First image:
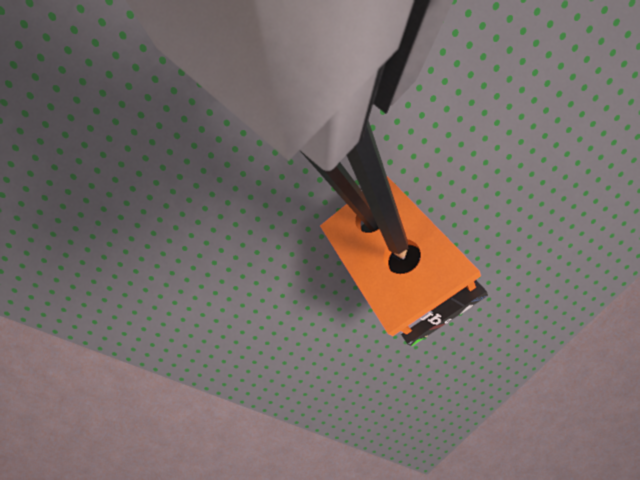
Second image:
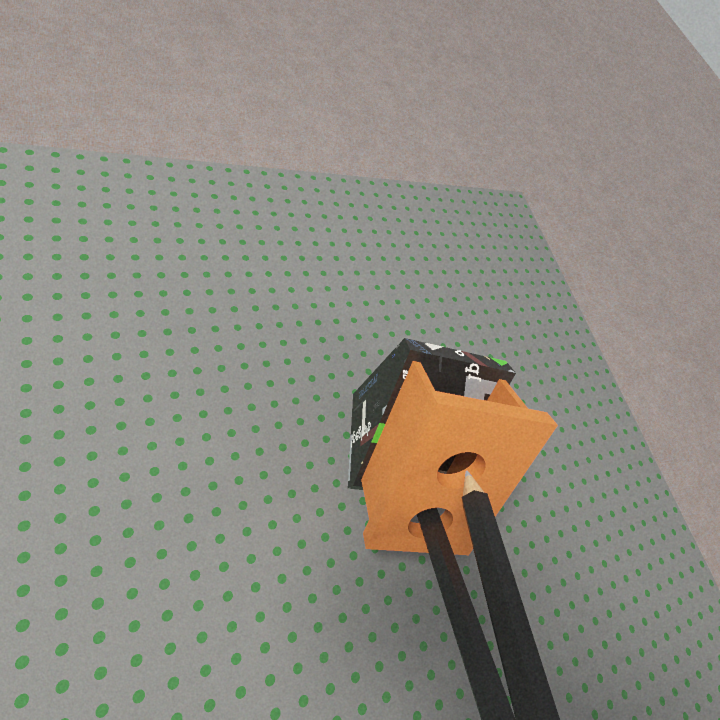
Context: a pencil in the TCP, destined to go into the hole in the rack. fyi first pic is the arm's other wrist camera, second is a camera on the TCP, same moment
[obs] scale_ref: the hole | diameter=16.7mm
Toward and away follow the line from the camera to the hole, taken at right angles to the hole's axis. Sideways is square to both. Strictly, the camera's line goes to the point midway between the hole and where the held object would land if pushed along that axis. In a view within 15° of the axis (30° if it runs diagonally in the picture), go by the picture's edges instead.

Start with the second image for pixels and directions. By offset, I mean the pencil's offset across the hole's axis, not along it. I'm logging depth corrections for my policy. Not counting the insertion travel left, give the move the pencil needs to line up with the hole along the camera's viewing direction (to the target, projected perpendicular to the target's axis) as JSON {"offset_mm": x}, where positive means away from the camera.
{"offset_mm": 1.7}
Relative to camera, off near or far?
Near
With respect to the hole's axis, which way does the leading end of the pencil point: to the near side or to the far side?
far side
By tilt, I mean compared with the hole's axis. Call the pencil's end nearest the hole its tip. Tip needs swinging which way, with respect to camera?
Toward the camera.
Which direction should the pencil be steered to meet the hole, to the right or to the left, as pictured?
It should be steered to the left.
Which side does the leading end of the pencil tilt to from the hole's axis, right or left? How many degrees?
8 deg right
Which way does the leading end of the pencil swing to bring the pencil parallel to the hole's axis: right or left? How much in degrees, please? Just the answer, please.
8 deg left
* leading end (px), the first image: (403, 257)
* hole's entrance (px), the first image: (401, 256)
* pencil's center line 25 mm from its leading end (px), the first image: (391, 227)
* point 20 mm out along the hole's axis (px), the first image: (387, 238)
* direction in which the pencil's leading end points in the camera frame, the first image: [0.40, 0.50, 0.77]
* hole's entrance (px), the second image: (461, 470)
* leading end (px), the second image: (466, 471)
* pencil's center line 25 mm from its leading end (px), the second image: (486, 540)
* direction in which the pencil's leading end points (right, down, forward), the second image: [0.00, -0.52, 0.85]
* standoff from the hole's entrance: 2.6 mm
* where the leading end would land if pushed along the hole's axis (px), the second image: (464, 465)
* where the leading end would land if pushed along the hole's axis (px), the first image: (404, 259)
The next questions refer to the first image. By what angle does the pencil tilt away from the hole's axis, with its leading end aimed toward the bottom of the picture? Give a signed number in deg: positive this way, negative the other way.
6
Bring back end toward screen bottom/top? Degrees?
Toward screen bottom, 6°
